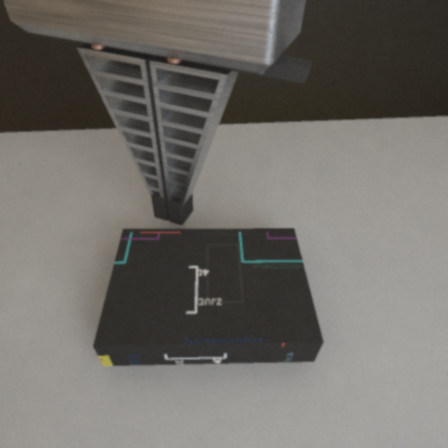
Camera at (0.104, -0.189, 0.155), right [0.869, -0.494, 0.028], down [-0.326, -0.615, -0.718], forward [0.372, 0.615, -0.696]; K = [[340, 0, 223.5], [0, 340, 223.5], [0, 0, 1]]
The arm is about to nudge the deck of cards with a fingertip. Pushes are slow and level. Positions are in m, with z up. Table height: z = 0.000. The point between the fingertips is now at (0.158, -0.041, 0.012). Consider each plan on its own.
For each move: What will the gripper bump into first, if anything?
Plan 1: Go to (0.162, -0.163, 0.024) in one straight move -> The deck of cards
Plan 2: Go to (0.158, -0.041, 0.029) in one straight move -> Nothing
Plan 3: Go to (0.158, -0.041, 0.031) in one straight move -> Nothing
